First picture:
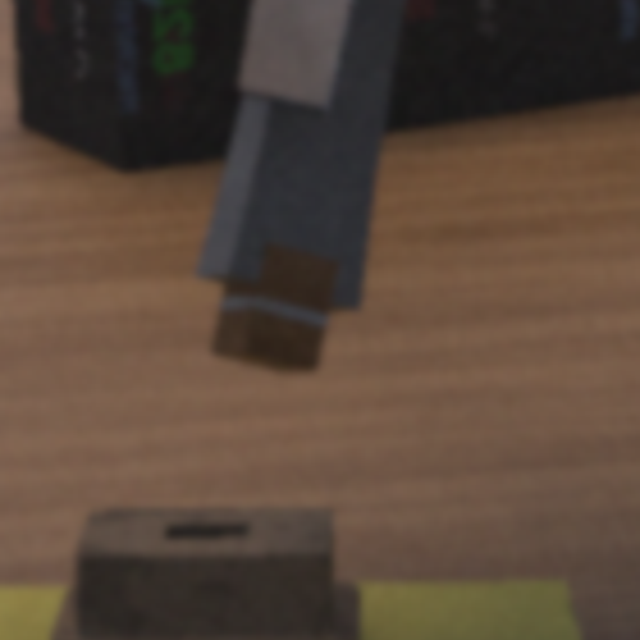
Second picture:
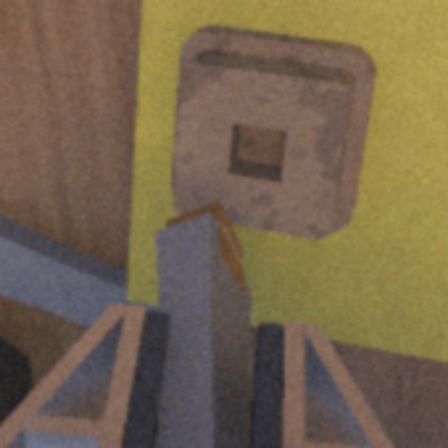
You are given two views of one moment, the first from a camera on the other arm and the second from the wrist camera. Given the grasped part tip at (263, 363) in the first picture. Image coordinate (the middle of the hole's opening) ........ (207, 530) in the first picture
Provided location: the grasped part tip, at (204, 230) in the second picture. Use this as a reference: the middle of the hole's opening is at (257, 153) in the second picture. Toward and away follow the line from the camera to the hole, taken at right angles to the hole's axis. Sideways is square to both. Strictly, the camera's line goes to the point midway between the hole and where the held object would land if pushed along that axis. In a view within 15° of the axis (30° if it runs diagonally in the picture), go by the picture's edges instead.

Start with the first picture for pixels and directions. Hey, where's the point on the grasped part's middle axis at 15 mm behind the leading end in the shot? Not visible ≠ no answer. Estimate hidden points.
(304, 160)
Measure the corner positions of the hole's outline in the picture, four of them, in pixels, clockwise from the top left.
(167, 523), (250, 522), (247, 538), (163, 538)
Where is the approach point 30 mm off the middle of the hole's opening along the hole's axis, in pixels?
(197, 119)
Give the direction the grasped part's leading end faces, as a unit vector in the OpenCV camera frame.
[-0.20, 0.98, 0.02]
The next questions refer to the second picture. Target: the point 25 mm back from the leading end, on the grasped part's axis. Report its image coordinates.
(206, 412)
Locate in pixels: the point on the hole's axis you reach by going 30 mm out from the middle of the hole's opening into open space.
(189, 269)
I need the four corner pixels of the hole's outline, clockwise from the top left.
(232, 122), (287, 131), (281, 182), (227, 174)
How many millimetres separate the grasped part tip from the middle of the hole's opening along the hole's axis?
12.7 mm
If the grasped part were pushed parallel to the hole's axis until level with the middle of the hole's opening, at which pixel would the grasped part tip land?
(230, 185)
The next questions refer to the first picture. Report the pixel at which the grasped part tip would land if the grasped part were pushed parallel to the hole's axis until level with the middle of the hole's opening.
(266, 536)
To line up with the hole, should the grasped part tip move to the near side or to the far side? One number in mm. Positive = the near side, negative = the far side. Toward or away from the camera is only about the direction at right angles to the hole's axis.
-2.8
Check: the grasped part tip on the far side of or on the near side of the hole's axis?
Near side
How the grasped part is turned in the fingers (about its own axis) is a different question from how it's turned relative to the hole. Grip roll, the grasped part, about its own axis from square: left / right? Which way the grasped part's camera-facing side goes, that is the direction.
Right
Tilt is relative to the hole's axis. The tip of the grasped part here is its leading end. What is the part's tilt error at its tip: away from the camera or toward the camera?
The tip is off by 15° toward the camera.
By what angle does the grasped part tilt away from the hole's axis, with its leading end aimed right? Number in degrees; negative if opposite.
-13
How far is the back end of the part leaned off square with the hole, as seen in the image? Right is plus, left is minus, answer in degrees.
13°
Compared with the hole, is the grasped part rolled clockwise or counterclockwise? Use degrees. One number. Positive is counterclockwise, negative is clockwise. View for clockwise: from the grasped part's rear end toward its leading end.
26
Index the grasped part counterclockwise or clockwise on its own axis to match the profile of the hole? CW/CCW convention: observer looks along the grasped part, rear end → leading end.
Clockwise
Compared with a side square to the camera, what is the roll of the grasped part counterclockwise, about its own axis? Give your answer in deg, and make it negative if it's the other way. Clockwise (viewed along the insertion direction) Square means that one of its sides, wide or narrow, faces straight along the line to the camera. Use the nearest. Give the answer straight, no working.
25
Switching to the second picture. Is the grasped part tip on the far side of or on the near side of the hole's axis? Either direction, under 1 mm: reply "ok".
Far side
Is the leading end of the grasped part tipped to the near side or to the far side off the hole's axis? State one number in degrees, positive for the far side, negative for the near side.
-6
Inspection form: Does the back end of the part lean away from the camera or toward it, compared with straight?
The back end leans 6° away from the camera.
